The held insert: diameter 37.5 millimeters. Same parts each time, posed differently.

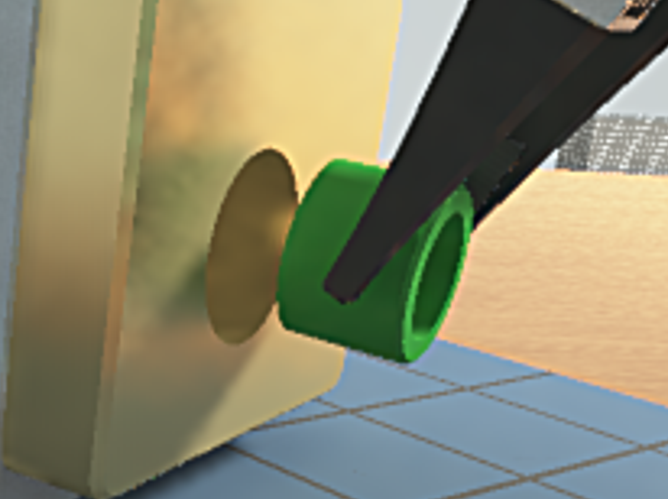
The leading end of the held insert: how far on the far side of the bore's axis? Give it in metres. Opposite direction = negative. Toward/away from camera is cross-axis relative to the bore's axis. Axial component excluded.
0.012

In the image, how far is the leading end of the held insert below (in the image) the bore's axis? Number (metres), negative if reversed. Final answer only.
-0.003

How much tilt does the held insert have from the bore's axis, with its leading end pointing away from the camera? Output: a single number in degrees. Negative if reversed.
-3

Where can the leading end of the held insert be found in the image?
(316, 245)

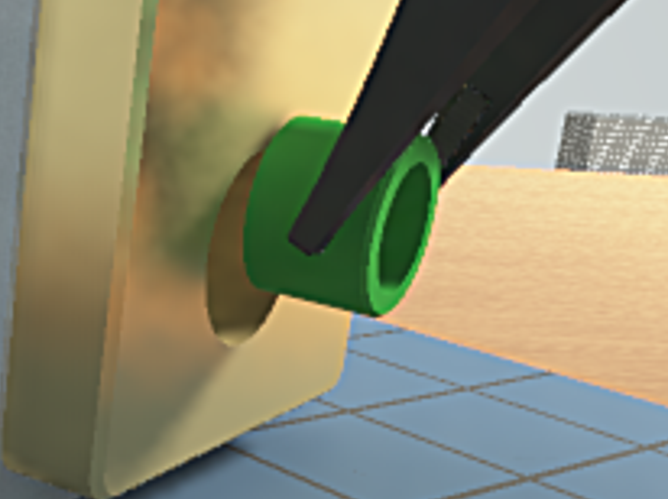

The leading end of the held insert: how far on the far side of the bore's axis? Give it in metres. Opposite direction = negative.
0.008

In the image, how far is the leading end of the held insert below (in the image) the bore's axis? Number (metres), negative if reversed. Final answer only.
-0.010

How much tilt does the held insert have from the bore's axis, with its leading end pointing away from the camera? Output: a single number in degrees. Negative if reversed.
-1

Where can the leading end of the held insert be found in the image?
(284, 203)

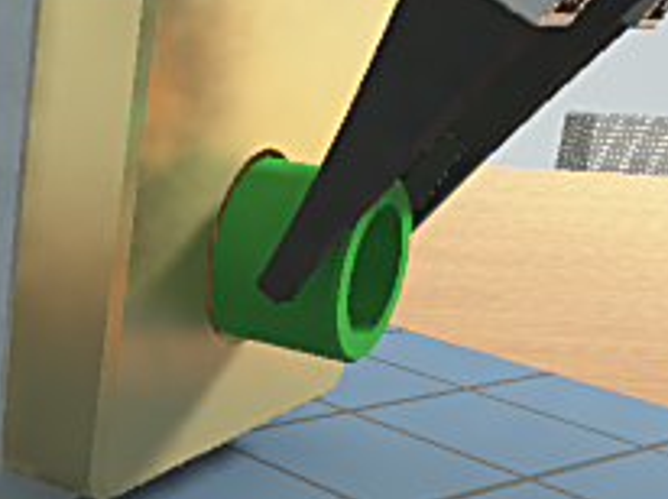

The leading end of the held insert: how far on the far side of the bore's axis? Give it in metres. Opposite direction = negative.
0.000

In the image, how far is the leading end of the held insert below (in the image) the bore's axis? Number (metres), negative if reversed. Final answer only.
0.000

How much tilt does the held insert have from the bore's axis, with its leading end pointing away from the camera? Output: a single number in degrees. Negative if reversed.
0

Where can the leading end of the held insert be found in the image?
(254, 248)

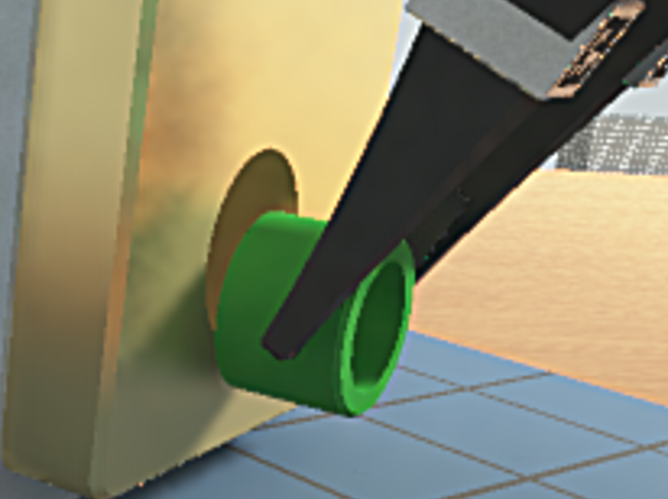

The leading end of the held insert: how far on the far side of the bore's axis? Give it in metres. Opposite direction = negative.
0.002

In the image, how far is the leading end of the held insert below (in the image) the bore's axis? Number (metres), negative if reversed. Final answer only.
0.010

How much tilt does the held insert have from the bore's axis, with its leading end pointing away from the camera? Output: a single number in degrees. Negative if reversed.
0

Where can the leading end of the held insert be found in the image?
(258, 300)

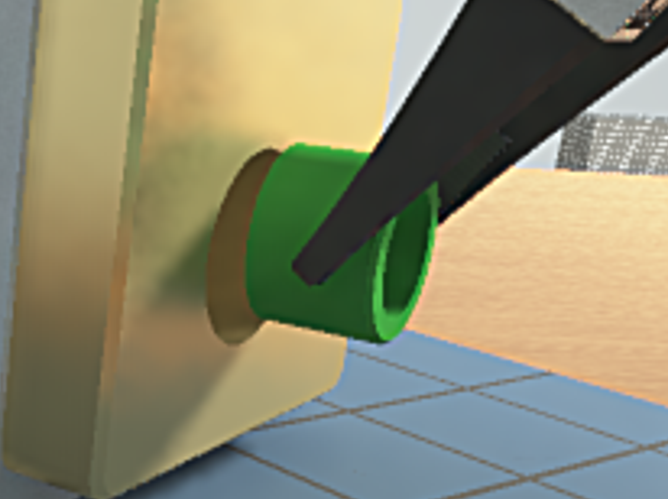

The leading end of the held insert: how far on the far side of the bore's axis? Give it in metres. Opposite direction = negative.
0.006

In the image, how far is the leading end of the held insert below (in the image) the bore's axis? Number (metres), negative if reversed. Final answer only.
-0.004

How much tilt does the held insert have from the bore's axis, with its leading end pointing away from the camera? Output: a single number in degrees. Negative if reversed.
-2

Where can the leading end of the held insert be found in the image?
(284, 232)

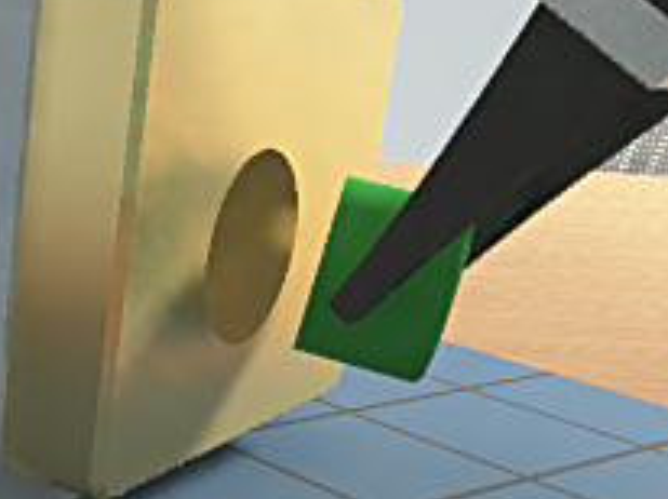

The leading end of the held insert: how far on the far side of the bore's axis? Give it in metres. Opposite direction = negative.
0.009

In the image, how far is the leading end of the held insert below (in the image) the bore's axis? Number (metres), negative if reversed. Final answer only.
0.000

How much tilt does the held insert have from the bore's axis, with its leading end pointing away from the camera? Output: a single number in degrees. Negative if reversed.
-21

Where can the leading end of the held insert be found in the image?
(319, 262)

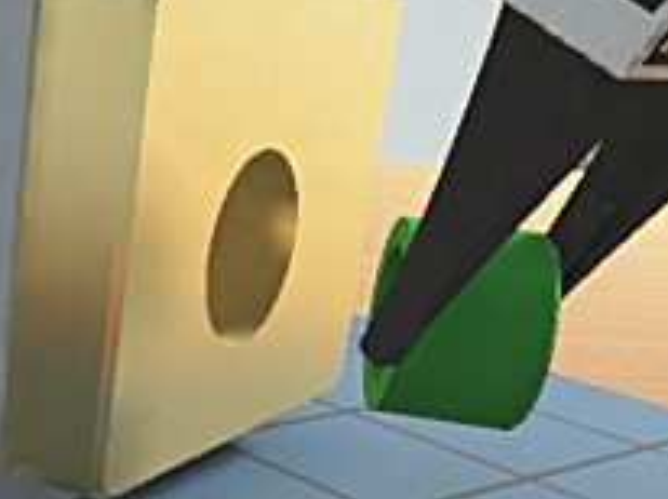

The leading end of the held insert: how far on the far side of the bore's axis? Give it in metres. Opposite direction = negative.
-0.005

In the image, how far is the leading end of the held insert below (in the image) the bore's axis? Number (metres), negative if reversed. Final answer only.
0.007

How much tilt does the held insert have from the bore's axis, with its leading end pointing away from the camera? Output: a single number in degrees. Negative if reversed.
-28

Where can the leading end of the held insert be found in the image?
(385, 313)

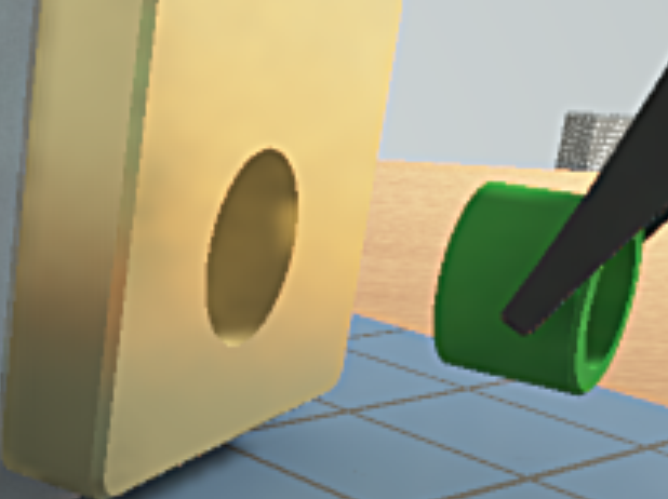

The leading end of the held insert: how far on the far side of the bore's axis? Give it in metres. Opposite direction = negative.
0.018

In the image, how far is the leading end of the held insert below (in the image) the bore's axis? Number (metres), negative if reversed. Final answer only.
-0.003

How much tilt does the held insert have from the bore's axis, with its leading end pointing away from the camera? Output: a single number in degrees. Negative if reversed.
2

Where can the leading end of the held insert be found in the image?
(472, 274)
